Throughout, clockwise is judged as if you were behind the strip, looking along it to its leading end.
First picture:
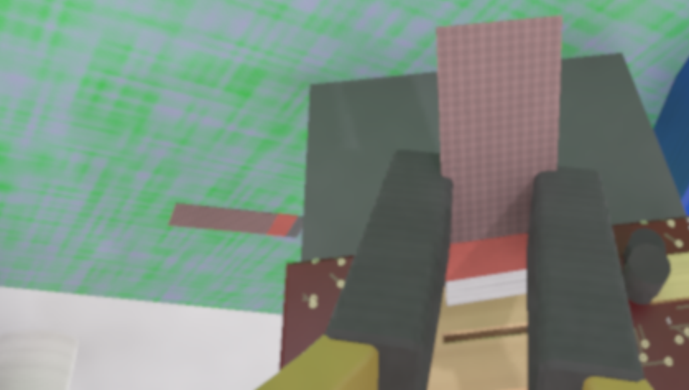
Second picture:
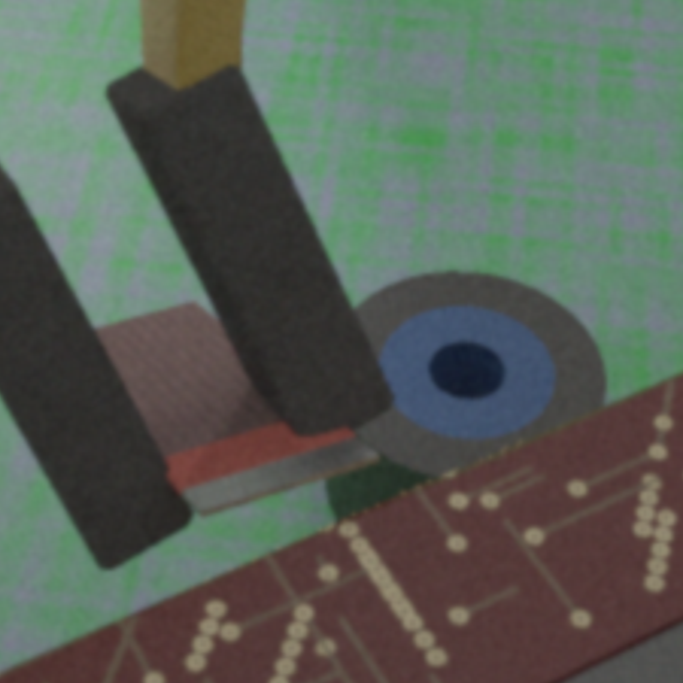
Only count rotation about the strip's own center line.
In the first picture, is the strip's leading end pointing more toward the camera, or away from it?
away

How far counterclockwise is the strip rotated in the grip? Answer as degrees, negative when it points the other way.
+17
